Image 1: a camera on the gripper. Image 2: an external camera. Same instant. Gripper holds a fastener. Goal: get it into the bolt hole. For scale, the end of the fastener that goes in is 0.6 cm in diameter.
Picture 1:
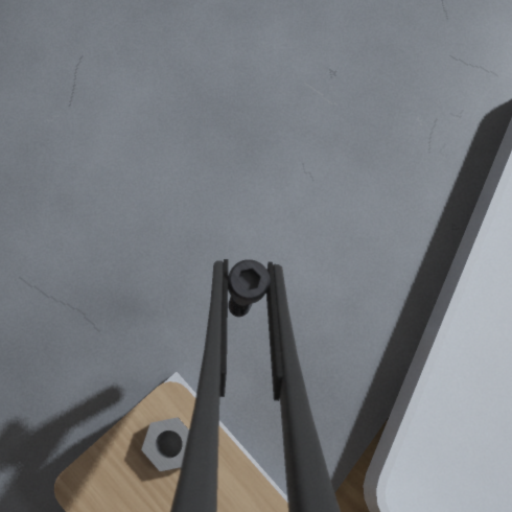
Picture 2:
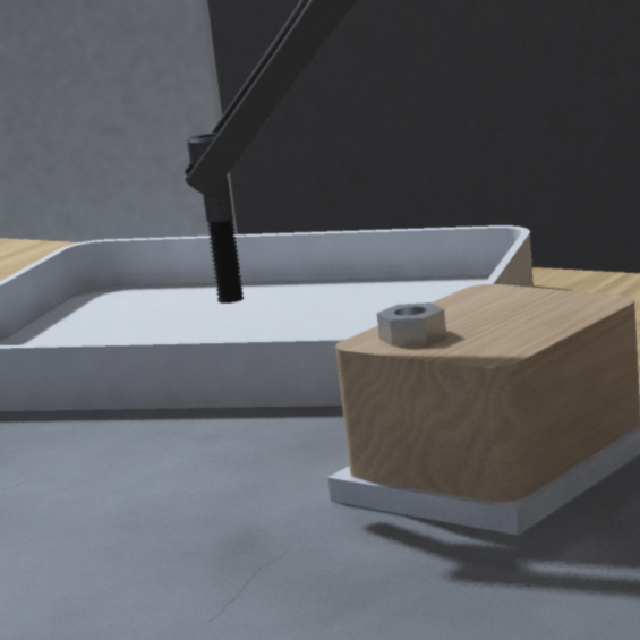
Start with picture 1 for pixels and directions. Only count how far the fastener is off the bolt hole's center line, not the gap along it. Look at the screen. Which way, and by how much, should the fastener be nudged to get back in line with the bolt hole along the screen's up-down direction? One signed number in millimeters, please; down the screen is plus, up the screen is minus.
+36 mm
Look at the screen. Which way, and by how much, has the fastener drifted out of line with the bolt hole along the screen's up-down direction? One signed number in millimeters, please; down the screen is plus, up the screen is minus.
-36 mm
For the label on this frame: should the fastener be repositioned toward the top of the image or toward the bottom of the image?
Bottom
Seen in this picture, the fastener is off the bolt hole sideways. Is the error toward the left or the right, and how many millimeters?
Toward the right, 19 mm
